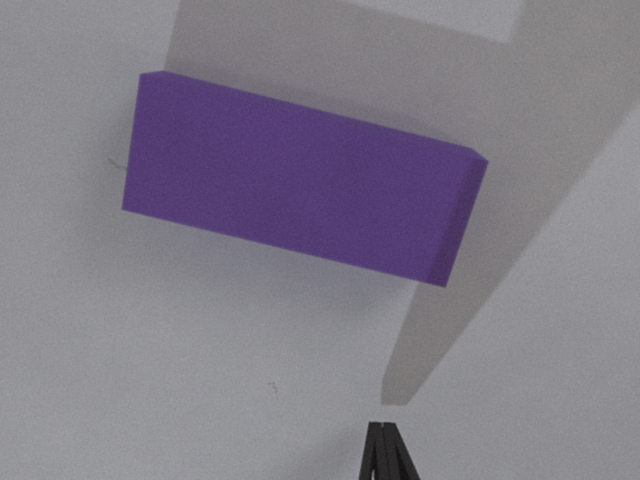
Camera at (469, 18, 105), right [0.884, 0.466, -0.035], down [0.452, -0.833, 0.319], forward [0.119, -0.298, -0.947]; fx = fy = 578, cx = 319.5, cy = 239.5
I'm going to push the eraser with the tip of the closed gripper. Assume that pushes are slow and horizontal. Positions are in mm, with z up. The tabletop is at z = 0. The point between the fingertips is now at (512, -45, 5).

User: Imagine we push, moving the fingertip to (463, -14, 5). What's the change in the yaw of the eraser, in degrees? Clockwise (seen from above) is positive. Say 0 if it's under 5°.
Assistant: 17

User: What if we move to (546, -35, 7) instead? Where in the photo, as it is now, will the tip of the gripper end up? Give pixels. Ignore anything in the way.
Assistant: (551, 475)
